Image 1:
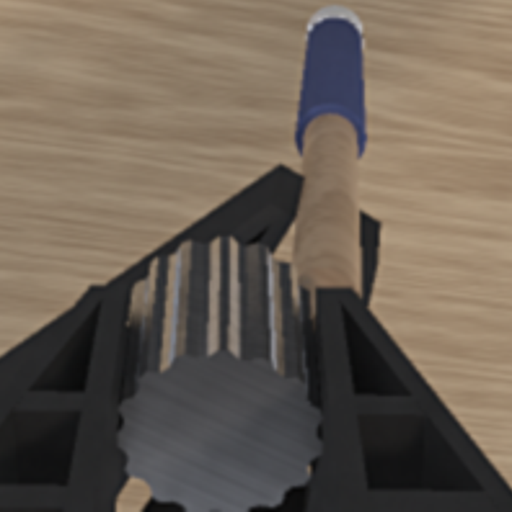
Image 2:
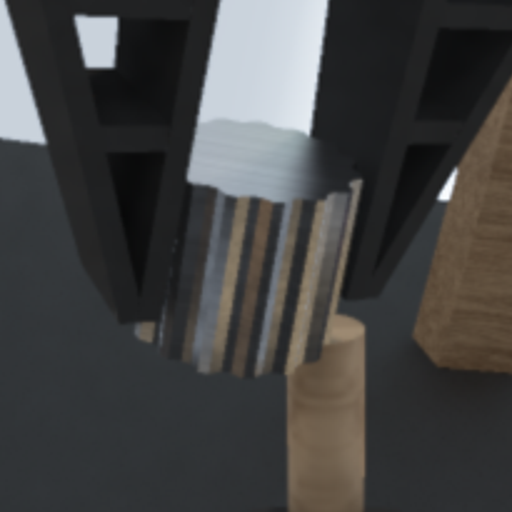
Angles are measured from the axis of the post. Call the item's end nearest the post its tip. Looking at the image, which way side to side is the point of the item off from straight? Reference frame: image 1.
Left

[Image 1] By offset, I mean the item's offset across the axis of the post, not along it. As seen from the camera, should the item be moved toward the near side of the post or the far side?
near

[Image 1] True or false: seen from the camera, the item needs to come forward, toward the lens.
True

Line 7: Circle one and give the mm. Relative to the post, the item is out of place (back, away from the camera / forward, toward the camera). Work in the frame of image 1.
Back, away from the camera, 1.6 mm

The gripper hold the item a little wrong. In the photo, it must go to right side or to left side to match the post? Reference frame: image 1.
Right side

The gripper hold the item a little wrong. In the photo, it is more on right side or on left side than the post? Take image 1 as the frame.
Left side

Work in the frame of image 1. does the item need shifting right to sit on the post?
yes

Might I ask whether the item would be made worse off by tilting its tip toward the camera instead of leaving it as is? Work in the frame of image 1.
Yes

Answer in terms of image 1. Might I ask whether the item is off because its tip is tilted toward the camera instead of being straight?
Yes

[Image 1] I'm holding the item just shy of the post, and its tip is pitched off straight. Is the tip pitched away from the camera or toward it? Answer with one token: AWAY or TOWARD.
TOWARD
